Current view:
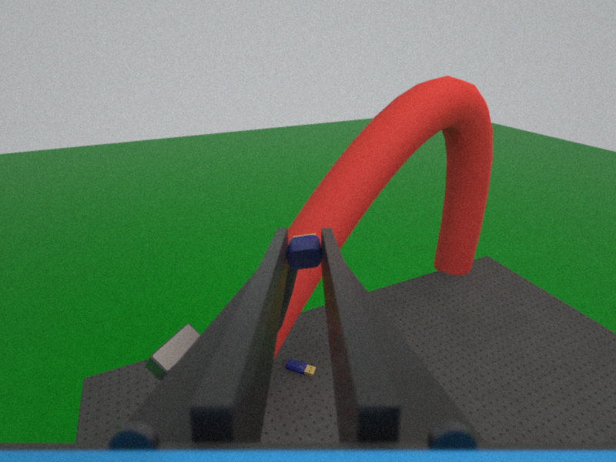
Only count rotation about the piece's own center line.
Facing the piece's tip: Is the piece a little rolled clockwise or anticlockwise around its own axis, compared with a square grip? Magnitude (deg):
clockwise, 8 degrees

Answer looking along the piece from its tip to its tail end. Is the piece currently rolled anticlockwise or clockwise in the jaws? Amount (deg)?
clockwise, 8 degrees
